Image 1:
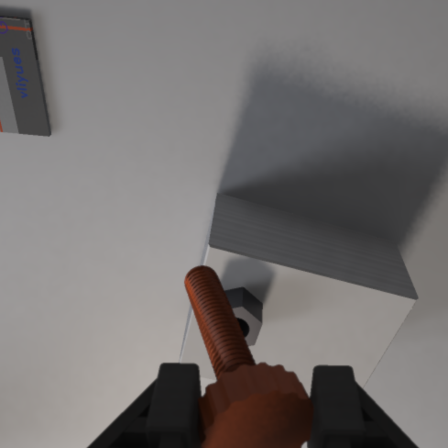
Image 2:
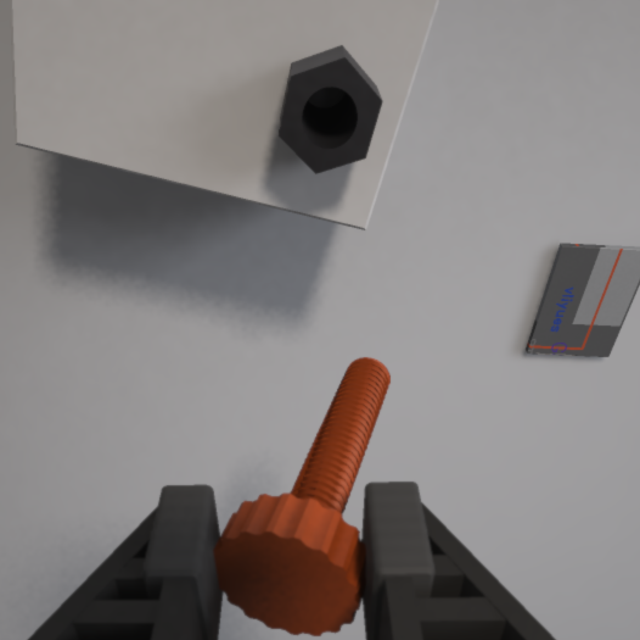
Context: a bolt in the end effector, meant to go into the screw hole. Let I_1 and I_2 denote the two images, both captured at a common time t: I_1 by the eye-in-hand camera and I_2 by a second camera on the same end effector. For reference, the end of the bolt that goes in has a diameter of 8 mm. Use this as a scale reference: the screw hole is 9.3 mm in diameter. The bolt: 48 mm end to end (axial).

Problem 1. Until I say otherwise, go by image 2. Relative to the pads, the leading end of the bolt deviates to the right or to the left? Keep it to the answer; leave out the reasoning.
right

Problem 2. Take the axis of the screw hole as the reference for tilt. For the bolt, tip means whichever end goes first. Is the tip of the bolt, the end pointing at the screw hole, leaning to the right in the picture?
Yes

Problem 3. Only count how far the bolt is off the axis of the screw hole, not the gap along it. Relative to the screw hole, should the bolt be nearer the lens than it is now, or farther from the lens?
Nearer

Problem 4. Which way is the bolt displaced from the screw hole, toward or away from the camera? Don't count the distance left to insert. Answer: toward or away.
away

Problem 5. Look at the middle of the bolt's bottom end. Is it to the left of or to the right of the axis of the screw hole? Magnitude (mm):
right, 0.6 mm

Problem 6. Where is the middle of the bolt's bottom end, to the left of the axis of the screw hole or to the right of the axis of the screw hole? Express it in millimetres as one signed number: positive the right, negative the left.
0.6
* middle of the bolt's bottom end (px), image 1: (200, 279)
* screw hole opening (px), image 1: (234, 329)
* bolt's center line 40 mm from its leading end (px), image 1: (247, 400)
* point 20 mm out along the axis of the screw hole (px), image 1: (231, 372)
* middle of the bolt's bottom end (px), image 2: (368, 376)
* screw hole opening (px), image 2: (329, 118)
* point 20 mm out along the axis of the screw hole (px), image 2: (334, 154)
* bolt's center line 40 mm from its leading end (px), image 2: (301, 541)
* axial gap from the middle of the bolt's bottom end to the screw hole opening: 25.6 mm
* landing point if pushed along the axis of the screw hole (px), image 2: (358, 306)
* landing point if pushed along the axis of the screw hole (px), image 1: (209, 227)

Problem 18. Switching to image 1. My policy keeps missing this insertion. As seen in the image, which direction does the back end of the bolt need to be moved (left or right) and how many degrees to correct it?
Left, 17 degrees

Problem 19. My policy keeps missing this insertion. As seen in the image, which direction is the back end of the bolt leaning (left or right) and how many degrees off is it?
Right, 17 degrees

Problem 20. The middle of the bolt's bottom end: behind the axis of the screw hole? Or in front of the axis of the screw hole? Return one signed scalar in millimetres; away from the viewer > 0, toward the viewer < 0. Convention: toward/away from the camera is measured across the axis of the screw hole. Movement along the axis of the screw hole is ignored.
-33.1

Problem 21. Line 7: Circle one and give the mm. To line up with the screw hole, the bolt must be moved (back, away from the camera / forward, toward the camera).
Back, away from the camera, 33.1 mm
